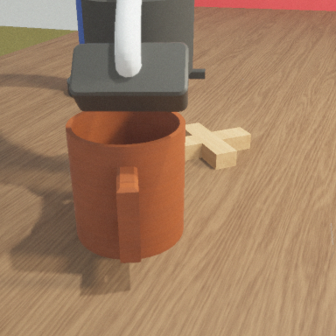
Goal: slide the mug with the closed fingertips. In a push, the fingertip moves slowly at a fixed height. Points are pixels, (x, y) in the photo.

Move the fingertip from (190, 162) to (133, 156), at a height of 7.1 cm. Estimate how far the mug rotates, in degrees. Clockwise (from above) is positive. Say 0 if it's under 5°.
22
